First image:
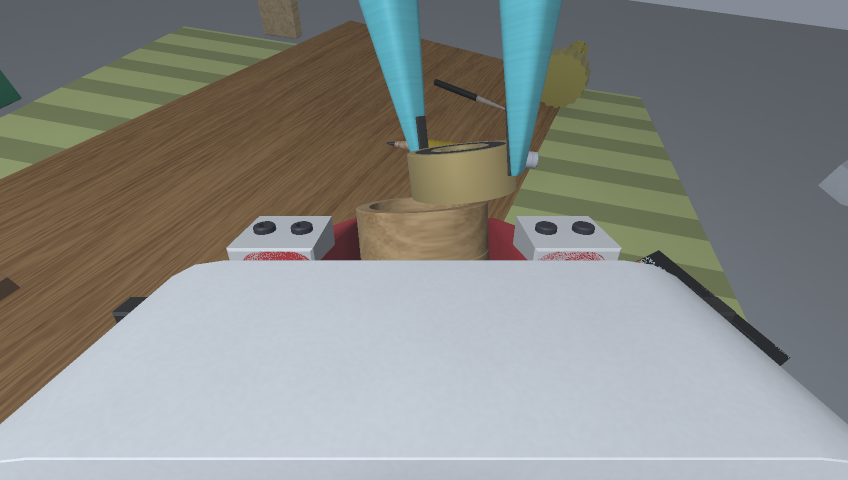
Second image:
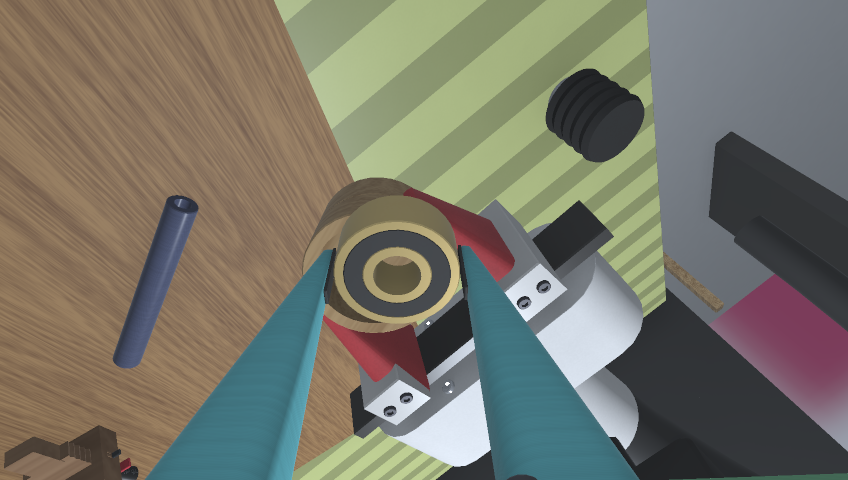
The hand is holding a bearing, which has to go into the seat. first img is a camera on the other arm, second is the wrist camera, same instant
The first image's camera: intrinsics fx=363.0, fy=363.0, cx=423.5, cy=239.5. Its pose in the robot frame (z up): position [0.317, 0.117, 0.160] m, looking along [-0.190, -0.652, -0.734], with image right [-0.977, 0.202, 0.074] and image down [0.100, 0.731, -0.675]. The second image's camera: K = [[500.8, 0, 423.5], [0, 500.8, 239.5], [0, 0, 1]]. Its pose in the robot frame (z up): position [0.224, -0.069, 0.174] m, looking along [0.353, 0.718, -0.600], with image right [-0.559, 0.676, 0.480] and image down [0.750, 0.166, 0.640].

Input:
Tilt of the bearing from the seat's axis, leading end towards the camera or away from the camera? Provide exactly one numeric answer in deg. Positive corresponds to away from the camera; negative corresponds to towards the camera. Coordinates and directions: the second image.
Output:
-6
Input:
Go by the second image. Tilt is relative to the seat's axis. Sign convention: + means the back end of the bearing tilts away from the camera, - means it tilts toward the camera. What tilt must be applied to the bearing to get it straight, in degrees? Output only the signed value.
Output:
-6
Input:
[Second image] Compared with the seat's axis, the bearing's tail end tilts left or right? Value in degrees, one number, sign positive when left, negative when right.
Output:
-3
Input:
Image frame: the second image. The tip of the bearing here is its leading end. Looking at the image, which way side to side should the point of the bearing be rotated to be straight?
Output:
Right
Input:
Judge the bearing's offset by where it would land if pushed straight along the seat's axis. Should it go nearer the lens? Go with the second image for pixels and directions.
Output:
No
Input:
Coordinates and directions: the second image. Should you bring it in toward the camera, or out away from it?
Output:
Out away from it
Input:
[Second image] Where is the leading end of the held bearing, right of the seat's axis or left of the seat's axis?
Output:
Right
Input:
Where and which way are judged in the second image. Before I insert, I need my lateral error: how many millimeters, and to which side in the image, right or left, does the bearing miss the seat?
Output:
6.5 mm, right
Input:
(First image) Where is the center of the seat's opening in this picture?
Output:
[421, 203]
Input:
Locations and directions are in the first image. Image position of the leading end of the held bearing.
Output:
[463, 191]
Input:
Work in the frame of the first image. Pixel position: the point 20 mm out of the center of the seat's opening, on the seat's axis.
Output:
[418, 139]
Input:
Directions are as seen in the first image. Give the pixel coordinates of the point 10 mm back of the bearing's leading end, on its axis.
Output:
[460, 160]
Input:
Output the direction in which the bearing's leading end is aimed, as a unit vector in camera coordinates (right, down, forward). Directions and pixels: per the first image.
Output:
[0.11, 0.94, 0.32]
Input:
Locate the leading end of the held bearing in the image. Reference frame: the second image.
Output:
[397, 247]
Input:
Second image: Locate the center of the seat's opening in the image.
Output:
[371, 276]
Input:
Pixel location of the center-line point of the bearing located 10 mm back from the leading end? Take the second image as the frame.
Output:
[397, 267]
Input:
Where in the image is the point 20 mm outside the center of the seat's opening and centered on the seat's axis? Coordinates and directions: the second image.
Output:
[364, 313]
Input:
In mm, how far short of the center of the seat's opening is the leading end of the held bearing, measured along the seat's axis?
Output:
2.8 mm
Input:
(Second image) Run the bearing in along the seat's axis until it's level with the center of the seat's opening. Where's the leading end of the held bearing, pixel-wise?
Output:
[398, 243]
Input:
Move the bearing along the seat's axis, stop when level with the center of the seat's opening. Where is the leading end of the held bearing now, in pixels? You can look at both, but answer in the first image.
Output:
[463, 199]
